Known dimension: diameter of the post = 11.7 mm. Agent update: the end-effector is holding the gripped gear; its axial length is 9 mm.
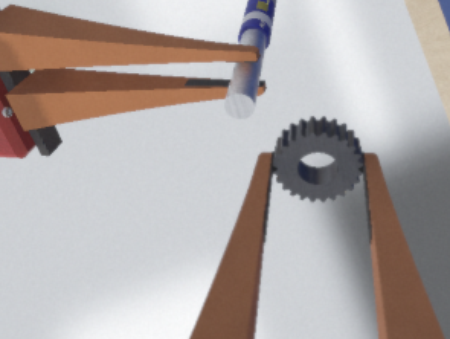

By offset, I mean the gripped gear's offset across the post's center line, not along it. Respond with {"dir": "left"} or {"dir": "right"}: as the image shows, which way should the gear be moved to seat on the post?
{"dir": "left"}

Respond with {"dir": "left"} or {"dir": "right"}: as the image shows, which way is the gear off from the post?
{"dir": "right"}

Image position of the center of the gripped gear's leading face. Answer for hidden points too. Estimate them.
(318, 151)

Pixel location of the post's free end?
(239, 106)

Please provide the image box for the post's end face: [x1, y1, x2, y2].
[224, 93, 254, 119]

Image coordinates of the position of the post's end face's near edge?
(240, 93)

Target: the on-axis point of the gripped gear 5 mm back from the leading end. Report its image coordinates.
(318, 160)

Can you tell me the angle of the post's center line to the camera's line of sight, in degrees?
34.5

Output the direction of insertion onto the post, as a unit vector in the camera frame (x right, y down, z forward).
[0.01, -0.56, 0.83]

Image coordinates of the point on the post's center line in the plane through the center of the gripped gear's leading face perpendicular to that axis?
(230, 149)

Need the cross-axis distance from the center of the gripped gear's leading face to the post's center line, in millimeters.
30.0
